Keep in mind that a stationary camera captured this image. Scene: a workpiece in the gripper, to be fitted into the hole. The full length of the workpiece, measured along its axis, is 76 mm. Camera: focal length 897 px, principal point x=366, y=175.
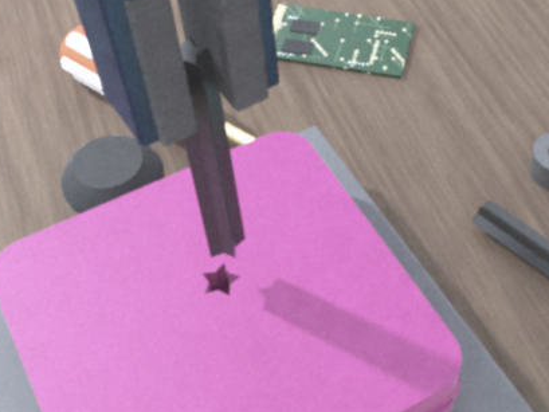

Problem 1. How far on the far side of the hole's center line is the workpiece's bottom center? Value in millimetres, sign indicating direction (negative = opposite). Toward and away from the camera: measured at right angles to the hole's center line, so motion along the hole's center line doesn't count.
1.8
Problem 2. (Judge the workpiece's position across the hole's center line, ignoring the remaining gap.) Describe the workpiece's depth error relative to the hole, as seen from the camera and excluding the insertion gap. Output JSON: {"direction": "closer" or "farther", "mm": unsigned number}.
{"direction": "farther", "mm": 1.8}
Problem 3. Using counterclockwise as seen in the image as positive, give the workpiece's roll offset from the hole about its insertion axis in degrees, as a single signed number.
4
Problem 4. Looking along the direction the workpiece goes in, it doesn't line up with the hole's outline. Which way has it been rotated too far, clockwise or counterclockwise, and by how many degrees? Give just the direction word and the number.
counterclockwise 4
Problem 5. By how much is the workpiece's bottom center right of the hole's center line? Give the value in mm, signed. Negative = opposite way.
3.6
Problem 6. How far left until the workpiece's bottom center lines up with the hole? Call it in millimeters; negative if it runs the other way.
3.6
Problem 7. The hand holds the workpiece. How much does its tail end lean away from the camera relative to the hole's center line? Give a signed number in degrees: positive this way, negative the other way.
0
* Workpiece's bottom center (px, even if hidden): x=225, y=245
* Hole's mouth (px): x=220, y=280
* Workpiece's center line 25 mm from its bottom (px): x=214, y=192
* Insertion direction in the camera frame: [0.00, 0.63, 0.78]
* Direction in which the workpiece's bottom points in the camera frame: [0.00, 0.63, 0.78]
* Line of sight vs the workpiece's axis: 36 degrees
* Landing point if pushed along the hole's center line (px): x=231, y=272
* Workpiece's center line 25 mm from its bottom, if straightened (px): x=214, y=192
